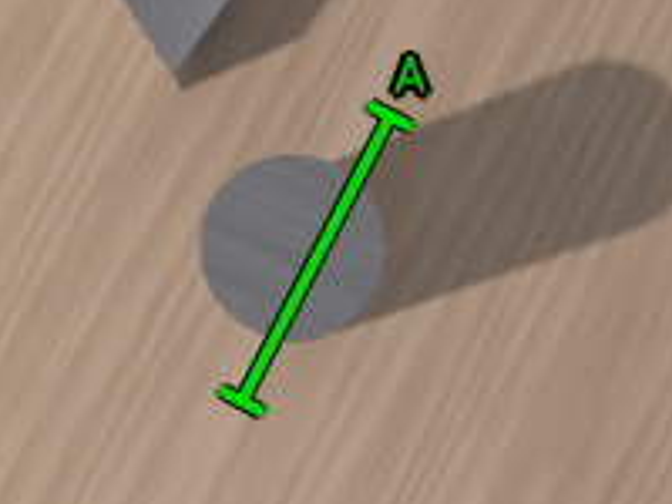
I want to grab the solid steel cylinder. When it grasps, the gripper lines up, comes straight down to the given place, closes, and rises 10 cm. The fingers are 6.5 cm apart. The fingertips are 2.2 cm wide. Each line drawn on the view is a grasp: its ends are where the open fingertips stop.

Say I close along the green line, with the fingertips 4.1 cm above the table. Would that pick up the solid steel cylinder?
Yes
